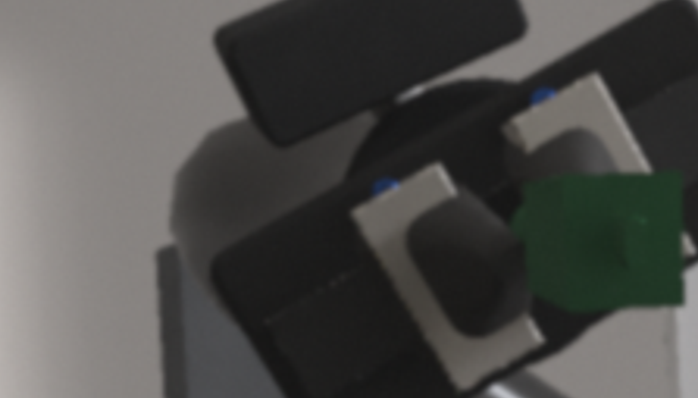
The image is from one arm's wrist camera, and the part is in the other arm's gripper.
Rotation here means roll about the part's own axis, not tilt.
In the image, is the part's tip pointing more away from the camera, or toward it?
Toward

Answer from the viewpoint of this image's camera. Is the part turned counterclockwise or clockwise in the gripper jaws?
Clockwise

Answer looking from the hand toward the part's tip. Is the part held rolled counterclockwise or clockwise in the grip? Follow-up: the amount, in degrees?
Counterclockwise, 28.0°

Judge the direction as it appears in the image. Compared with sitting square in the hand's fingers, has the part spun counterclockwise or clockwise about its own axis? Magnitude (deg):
Clockwise, 28.0°
